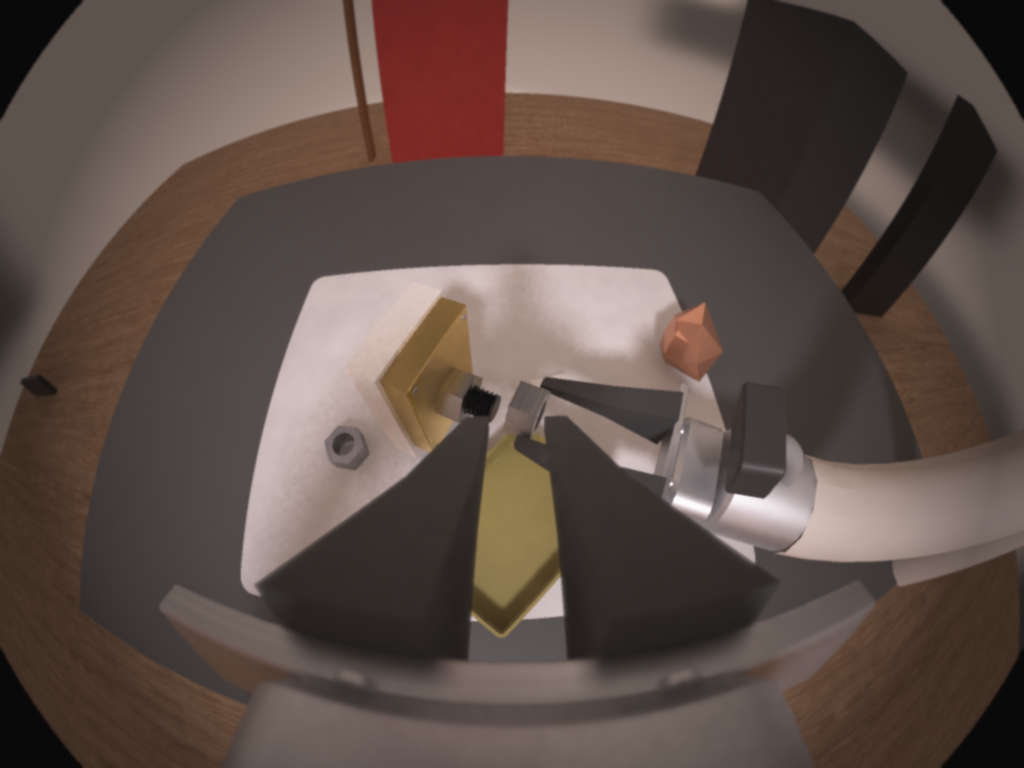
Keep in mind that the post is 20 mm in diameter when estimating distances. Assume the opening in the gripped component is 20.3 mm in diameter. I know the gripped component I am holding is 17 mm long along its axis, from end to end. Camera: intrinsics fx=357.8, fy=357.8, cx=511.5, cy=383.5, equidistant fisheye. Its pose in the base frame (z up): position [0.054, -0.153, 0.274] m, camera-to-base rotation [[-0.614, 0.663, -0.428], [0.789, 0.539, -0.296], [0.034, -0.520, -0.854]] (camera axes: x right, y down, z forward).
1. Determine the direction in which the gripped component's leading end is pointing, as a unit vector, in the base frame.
[0.25, -0.97, -0.04]
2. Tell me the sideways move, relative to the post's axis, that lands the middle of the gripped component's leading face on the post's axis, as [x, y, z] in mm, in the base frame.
[0.7, 0.2, -12.8]
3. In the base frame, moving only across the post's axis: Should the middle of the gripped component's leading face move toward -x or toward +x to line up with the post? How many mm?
+x, 1 mm
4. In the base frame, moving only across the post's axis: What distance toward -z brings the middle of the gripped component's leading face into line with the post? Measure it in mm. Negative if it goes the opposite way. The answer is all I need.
13
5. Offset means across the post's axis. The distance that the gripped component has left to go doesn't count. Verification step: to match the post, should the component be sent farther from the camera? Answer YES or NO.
YES
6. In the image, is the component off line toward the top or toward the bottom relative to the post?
Toward the top
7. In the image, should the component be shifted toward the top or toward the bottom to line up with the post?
Toward the bottom
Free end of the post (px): (495, 409)
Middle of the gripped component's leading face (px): (514, 406)
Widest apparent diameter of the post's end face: 28 px
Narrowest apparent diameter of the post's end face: 5 px
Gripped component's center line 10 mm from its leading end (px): (529, 412)
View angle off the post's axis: 79 degrees
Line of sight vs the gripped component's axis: 80 degrees
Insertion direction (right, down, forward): [-0.92, -0.35, 0.18]
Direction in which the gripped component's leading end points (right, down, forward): [-0.92, -0.33, 0.21]
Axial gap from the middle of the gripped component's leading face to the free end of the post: 12 mm
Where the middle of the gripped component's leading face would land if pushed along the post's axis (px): (495, 399)
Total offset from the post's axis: 13 mm
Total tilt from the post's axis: 2 degrees
